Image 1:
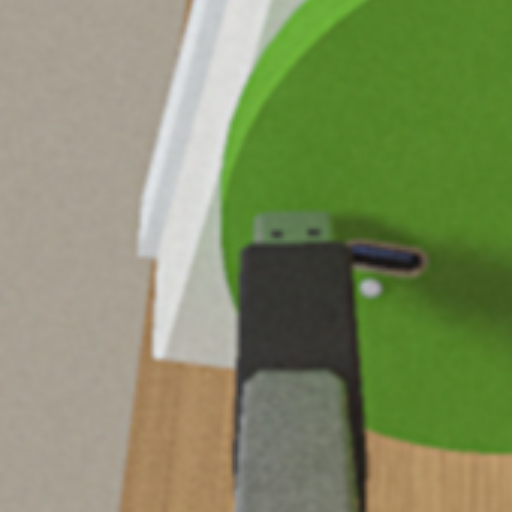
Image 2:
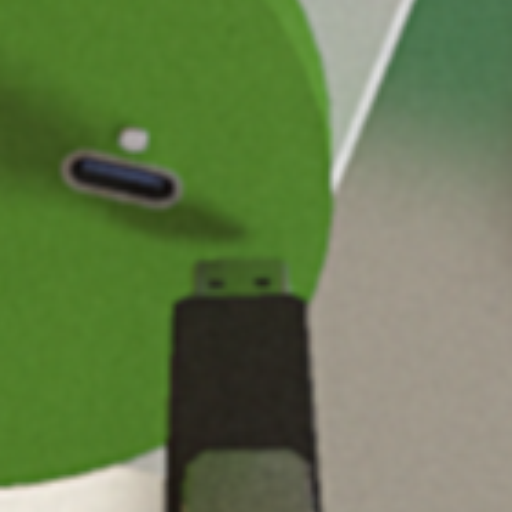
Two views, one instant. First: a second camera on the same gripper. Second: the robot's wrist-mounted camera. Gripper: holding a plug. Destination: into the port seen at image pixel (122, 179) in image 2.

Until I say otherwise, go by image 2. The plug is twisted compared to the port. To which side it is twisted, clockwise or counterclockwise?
Counterclockwise

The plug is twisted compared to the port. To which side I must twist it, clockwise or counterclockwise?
Clockwise

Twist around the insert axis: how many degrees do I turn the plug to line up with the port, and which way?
16.1°, clockwise

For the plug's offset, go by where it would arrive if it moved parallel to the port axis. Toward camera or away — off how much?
7 mm away from the camera.

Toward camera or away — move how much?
7 mm toward the camera.

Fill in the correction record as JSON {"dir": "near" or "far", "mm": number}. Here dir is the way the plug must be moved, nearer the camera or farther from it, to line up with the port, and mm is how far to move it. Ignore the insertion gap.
{"dir": "near", "mm": 7}

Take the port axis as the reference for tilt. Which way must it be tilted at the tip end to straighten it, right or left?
right

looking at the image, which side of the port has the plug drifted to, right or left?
right
